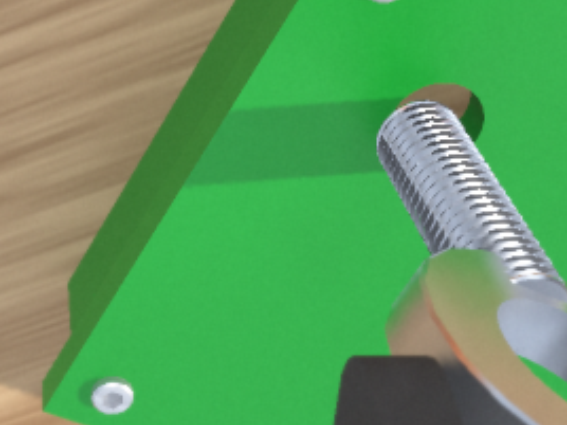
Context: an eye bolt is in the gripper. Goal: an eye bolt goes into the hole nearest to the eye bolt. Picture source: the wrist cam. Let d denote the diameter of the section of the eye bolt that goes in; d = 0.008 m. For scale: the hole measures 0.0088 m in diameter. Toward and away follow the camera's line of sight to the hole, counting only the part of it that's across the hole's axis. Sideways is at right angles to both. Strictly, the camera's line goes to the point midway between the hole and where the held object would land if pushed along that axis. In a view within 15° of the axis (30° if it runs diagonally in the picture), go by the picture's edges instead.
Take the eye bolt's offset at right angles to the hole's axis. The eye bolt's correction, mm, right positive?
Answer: 2.0 mm
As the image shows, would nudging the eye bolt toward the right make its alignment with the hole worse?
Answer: No
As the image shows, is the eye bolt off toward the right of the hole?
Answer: No
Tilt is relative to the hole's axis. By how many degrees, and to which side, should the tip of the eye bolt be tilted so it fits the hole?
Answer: 4° to the right
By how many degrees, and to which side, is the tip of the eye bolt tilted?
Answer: 4° to the left
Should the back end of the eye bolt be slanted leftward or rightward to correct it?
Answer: It should be slanted leftward.
